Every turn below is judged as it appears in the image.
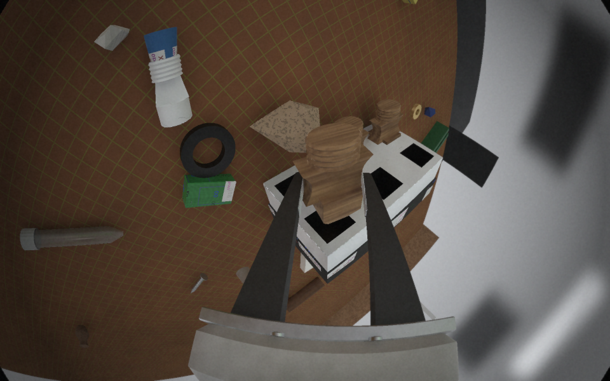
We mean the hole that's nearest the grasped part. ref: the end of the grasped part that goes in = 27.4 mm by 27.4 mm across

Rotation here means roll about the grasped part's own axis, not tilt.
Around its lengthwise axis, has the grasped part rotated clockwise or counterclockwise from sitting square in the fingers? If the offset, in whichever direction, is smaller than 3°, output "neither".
Counterclockwise
